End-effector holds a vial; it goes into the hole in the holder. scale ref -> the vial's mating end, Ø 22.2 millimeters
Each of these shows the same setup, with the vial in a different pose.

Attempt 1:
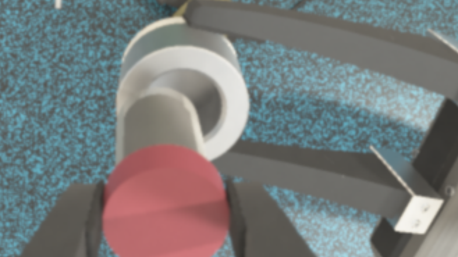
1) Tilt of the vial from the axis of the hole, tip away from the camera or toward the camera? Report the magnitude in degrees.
away, 1 degree
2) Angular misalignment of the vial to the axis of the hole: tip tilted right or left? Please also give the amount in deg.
left, 2 degrees
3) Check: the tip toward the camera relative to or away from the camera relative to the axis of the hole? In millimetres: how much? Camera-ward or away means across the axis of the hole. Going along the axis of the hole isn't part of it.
0 mm

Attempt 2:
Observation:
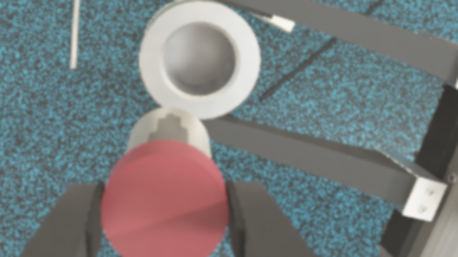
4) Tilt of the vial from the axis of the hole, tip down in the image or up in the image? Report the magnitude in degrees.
up, 1 degree
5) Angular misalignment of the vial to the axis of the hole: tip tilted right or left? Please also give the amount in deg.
right, 2 degrees
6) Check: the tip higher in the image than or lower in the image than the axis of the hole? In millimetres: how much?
lower, 19 mm

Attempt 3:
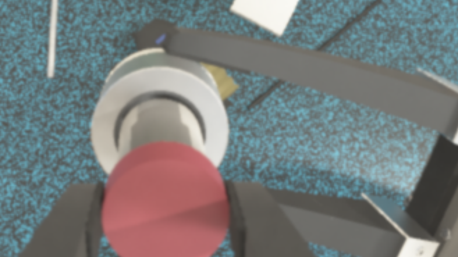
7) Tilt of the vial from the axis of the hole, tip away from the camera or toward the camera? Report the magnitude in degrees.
toward, 2 degrees
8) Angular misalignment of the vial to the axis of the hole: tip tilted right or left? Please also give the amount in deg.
left, 2 degrees
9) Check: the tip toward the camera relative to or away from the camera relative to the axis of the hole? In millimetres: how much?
0 mm

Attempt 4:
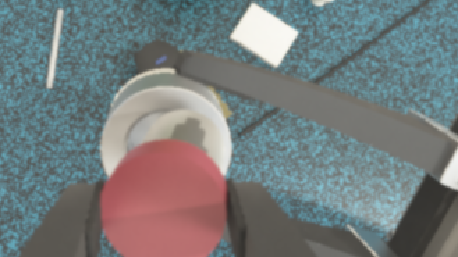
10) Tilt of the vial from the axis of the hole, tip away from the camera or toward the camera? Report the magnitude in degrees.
away, 1 degree
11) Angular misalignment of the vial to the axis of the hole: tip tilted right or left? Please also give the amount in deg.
right, 7 degrees
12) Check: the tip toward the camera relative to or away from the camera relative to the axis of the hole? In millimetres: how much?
toward, 3 mm

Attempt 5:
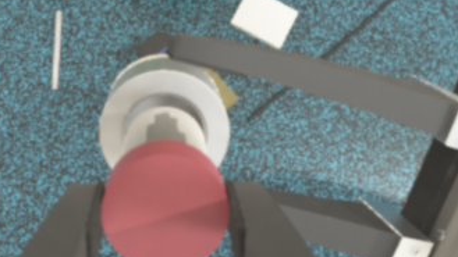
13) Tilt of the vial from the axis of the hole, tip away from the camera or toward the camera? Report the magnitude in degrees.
0 degrees
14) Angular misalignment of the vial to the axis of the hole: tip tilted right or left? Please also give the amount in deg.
0 degrees
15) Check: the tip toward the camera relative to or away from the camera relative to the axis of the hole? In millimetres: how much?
0 mm

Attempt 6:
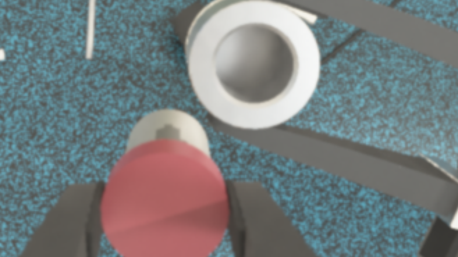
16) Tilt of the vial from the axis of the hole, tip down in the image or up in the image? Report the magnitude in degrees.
down, 1 degree
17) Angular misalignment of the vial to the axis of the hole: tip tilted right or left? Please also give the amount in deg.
right, 1 degree
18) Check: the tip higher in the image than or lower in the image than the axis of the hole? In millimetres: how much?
lower, 21 mm

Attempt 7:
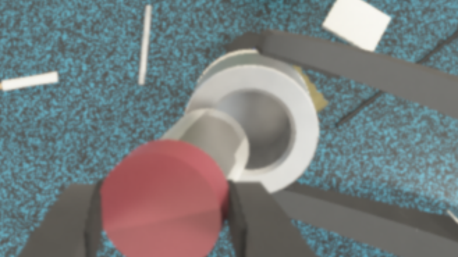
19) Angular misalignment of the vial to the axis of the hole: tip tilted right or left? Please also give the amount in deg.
right, 9 degrees
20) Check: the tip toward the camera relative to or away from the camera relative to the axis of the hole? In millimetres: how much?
away, 4 mm

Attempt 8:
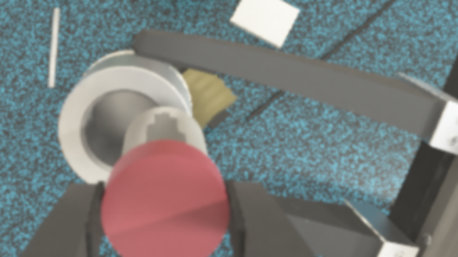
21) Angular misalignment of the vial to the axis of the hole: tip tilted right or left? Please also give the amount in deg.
left, 2 degrees
